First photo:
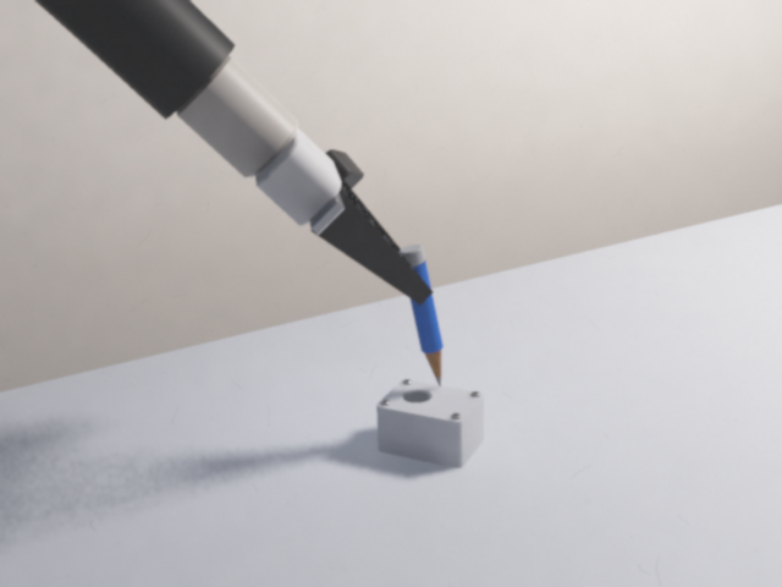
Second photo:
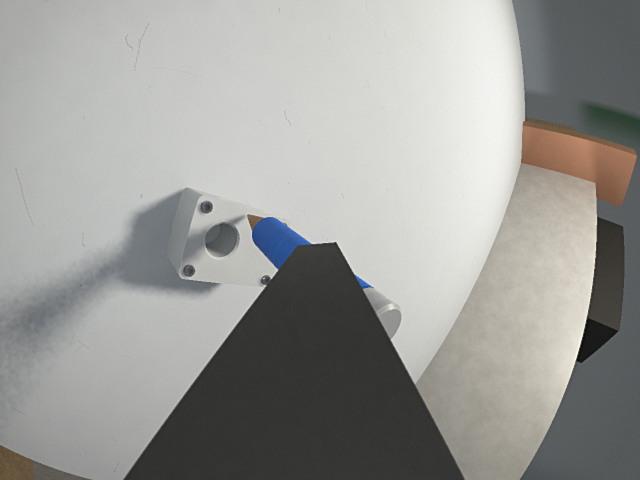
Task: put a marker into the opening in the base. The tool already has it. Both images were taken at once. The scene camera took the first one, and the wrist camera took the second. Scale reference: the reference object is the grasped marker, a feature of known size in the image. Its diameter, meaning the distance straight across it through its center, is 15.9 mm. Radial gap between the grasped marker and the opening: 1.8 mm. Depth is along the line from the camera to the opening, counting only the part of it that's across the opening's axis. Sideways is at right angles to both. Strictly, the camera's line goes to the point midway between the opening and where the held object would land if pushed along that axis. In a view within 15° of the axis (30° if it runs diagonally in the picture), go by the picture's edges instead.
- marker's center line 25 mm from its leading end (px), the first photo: (433, 354)
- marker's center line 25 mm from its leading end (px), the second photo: (264, 230)
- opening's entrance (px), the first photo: (416, 396)
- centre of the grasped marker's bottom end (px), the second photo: (248, 215)
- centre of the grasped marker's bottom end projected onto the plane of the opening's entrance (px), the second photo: (247, 214)
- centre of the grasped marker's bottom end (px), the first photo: (440, 385)
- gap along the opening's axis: 2 mm
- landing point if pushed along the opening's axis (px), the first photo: (440, 388)
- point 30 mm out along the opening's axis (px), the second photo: (247, 260)
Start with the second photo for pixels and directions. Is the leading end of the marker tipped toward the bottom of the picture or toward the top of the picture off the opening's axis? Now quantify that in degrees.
7.8° up
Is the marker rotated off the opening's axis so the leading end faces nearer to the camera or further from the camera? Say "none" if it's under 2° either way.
further
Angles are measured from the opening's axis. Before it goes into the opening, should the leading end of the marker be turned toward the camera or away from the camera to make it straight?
toward
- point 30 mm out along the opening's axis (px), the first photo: (415, 356)
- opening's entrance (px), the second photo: (222, 241)
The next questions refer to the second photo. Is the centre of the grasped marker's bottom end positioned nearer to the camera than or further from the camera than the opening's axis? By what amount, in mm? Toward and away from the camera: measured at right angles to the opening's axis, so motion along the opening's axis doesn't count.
5 mm further
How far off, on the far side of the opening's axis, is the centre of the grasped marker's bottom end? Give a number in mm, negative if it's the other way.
+5
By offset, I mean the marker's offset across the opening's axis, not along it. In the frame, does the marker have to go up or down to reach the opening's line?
It has to go down in the frame.
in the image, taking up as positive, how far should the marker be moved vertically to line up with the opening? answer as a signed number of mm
-20 mm
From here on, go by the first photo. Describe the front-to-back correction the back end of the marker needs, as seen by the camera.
Leaning away from the camera
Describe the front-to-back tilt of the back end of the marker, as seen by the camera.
Leaning toward the camera
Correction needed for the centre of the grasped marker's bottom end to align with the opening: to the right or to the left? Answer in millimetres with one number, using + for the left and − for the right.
+16
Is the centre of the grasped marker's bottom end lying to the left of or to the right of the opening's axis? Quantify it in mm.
16 mm right
